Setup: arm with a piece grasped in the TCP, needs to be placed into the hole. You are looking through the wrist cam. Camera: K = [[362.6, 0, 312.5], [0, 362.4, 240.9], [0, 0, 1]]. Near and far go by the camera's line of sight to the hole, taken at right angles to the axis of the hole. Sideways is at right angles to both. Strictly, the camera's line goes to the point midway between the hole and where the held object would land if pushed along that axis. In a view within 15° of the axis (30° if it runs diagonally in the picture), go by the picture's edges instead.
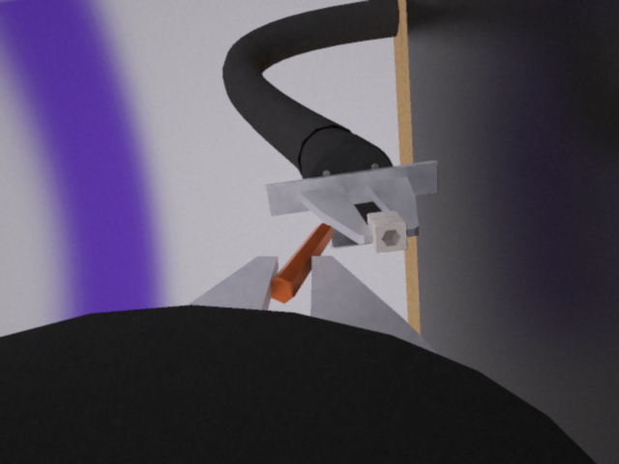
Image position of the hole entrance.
(391,238)

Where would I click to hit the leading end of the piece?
(324,231)

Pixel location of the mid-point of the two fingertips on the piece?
(295,262)

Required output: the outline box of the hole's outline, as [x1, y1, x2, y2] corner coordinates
[381, 229, 400, 246]

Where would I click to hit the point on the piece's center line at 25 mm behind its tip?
(308,252)

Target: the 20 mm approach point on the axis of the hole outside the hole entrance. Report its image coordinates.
(401,253)

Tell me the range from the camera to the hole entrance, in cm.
16.9 cm

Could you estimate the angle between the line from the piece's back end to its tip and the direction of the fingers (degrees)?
14°

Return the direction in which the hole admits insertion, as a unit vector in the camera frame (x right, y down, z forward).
[0.00, -0.32, 0.95]

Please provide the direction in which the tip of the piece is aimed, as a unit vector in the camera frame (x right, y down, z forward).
[0.25, -0.32, 0.91]

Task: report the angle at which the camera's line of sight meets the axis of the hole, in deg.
22°

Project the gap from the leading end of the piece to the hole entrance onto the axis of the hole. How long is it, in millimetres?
13.6 mm

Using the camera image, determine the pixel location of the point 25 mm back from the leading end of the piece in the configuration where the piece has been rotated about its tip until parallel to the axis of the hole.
(326,252)

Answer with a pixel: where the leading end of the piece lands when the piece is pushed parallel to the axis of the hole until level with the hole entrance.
(323,222)

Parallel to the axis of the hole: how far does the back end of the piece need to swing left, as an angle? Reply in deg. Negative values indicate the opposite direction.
-13

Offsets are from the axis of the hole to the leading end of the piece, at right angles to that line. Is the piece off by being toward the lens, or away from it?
Toward the lens, 18.5 mm.

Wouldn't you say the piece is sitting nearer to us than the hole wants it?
Yes
